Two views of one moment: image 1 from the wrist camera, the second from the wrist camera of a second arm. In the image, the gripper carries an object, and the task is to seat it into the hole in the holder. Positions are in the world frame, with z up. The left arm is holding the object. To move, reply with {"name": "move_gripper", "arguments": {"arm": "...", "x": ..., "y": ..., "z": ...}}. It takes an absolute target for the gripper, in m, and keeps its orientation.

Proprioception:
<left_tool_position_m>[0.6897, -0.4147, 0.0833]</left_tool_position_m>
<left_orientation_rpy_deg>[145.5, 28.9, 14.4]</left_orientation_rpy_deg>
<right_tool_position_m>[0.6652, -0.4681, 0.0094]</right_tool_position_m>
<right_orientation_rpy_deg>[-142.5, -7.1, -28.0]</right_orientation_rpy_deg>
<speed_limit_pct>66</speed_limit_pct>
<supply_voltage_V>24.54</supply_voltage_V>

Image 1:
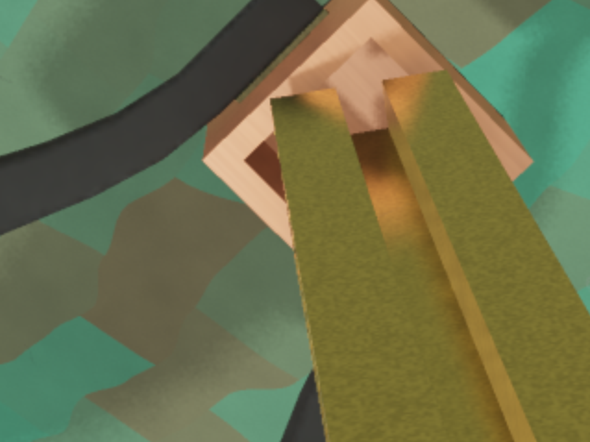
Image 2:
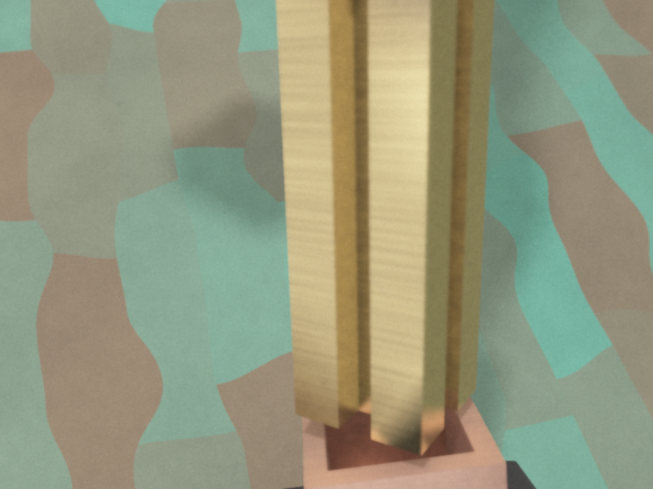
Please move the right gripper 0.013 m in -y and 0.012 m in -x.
{"name": "move_gripper", "arguments": {"arm": "right", "x": 0.6532, "y": -0.4811, "z": 0.0094}}
